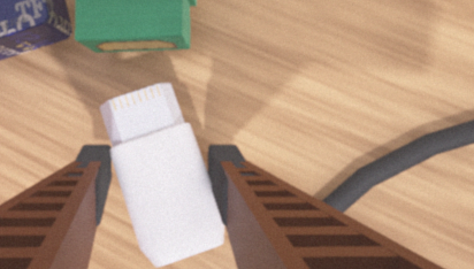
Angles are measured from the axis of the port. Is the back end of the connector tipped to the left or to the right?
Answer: right

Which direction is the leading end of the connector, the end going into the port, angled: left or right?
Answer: left

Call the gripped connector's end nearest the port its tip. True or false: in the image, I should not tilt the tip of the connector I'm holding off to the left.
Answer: True

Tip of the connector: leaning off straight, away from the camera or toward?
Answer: Away
